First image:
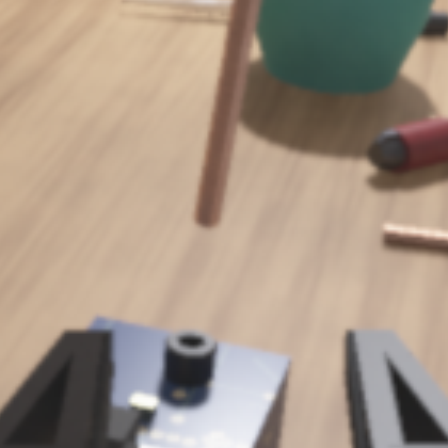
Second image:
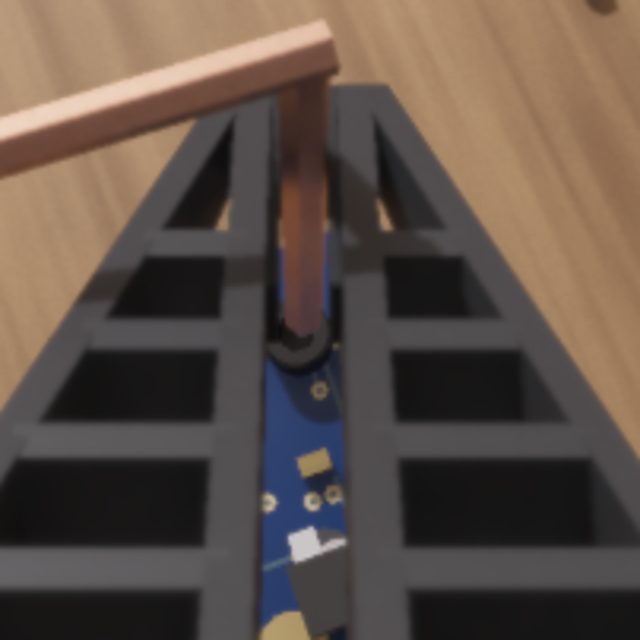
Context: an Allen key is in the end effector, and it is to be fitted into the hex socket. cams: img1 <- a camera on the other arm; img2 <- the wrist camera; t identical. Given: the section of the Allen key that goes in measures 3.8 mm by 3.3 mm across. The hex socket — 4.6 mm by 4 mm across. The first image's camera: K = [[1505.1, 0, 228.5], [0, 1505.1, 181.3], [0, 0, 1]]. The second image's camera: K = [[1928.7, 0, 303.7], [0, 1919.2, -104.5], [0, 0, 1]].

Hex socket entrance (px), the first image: (191, 341)
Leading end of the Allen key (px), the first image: (206, 222)
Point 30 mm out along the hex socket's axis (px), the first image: (209, 153)
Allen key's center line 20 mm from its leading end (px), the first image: (230, 89)
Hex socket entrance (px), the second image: (296, 332)
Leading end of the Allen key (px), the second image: (304, 319)
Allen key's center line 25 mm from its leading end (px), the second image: (304, 252)
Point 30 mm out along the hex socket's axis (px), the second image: (274, 272)
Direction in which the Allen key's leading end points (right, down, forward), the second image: [0.00, 0.43, 0.90]
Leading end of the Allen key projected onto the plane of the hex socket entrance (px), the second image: (316, 356)
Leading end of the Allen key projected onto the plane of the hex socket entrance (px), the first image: (193, 354)

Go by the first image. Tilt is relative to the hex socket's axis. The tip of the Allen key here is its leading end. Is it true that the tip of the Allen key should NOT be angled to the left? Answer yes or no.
yes

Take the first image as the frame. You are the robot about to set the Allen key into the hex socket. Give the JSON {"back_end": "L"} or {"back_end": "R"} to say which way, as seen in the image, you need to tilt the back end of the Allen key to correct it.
{"back_end": "L"}

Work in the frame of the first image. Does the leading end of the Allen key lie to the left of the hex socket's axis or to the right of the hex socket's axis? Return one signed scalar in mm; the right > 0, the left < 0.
0.4

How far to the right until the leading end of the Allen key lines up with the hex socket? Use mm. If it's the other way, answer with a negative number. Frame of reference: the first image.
-0.4

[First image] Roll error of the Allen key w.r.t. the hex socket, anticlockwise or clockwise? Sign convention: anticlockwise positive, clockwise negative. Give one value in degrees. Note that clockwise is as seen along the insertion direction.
-1

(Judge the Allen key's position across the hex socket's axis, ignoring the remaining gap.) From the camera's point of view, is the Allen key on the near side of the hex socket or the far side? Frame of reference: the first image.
The near side.

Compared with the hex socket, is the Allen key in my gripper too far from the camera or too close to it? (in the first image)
It's too close to the camera.

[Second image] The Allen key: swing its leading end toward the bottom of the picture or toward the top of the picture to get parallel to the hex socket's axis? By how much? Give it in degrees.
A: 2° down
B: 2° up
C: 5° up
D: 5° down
B

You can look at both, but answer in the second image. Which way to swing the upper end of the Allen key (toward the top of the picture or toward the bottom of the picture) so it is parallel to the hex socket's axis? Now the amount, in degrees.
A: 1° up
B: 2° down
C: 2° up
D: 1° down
B
